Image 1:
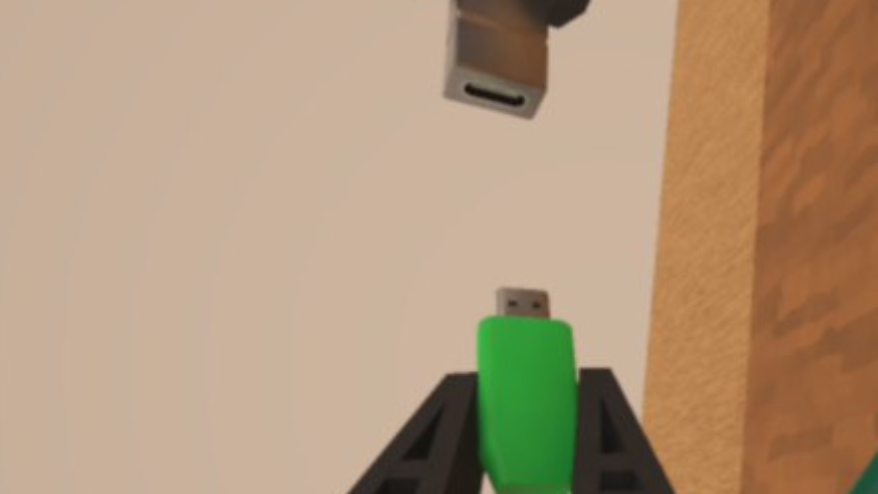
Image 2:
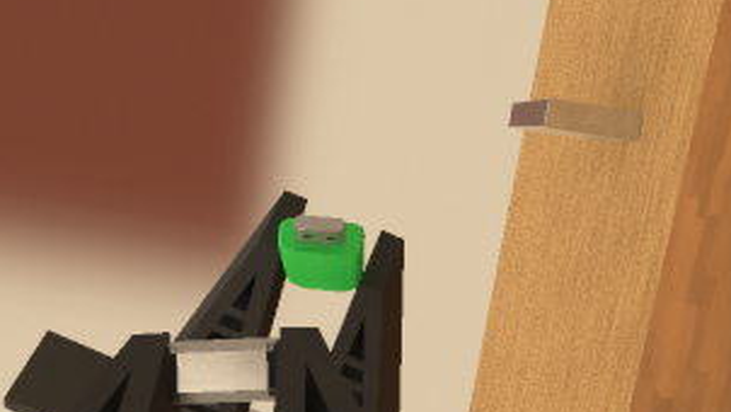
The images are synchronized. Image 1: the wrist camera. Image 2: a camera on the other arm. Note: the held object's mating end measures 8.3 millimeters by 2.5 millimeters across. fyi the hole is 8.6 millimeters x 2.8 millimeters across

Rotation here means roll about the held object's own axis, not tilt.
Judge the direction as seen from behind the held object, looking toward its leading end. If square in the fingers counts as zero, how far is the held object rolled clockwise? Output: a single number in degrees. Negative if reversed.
17

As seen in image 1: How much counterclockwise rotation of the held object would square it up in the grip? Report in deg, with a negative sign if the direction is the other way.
17
